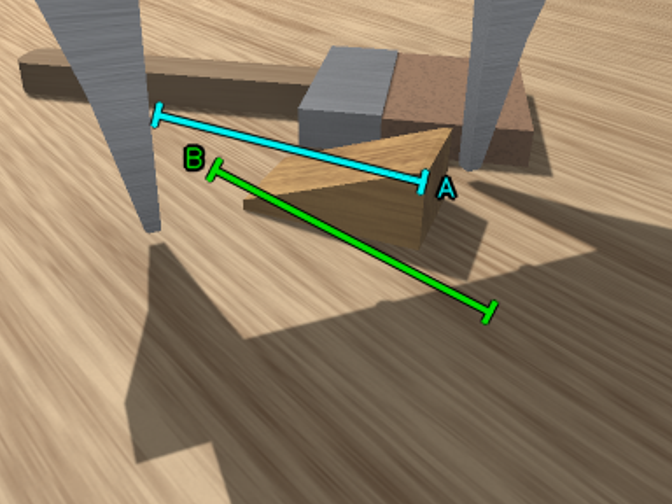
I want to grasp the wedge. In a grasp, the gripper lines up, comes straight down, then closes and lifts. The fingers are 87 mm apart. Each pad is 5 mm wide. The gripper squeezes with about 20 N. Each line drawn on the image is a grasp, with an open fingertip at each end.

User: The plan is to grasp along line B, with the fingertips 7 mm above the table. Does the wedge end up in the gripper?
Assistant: No.
